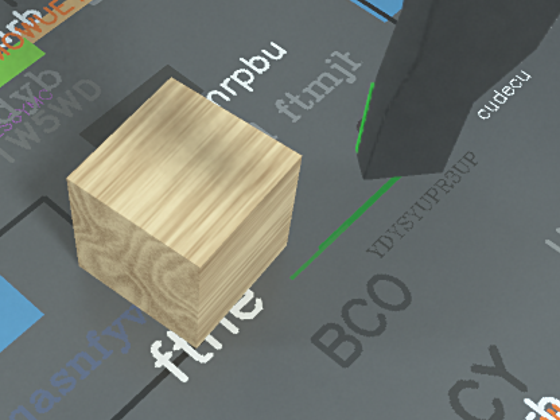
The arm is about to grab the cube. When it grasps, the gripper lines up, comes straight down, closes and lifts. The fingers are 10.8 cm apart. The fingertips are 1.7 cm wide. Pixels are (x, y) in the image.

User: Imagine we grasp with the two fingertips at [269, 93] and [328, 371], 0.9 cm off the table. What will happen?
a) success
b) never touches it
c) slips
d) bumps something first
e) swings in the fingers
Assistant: c
